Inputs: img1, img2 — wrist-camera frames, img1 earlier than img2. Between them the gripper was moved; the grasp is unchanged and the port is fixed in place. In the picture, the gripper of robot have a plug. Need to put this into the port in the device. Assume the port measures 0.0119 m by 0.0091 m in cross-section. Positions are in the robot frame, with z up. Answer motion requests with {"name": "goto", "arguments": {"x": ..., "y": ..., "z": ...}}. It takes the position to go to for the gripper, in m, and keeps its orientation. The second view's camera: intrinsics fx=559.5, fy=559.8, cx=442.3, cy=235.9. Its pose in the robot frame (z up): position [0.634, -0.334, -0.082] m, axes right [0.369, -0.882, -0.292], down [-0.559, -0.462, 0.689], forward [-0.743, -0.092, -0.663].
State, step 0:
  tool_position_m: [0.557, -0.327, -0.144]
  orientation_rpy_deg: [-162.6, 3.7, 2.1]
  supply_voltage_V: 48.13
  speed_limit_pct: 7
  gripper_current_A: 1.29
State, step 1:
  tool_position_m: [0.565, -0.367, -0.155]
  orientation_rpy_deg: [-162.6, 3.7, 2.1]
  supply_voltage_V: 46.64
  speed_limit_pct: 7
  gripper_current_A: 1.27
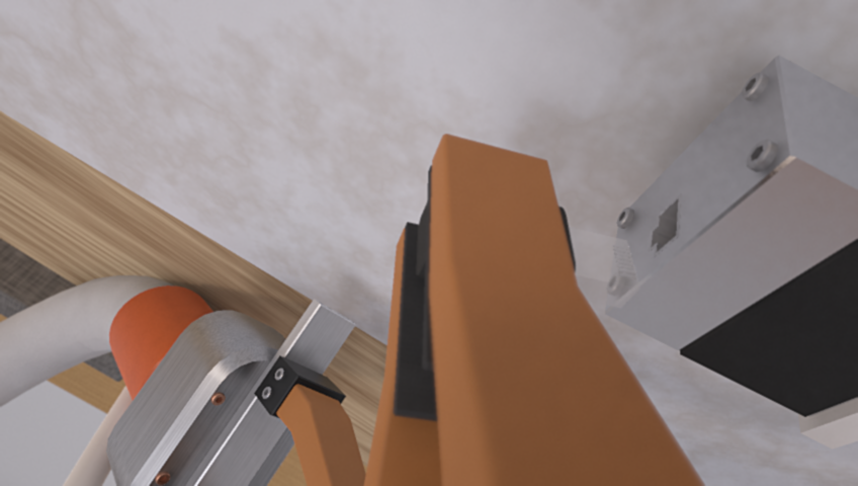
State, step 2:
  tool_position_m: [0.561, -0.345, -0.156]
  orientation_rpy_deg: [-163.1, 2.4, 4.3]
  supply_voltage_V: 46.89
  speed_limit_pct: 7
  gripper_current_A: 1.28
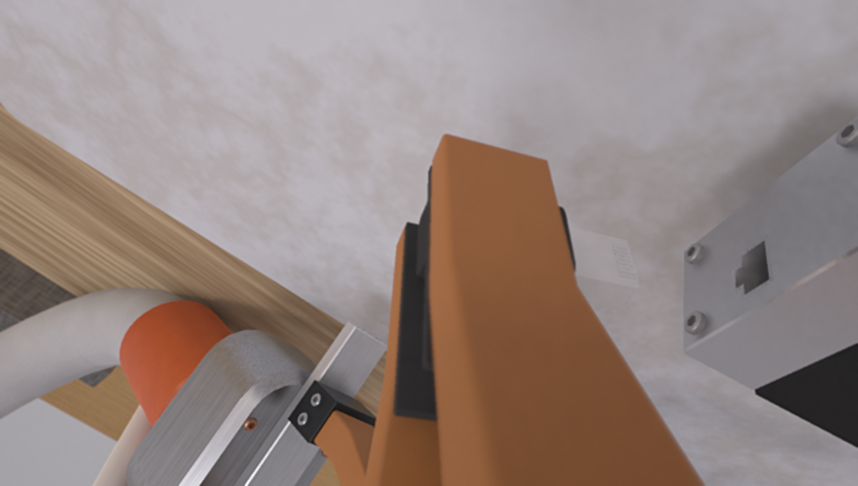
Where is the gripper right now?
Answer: [0.561, -0.345, -0.156]

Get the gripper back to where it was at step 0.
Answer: {"name": "goto", "arguments": {"x": 0.557, "y": -0.327, "z": -0.144}}
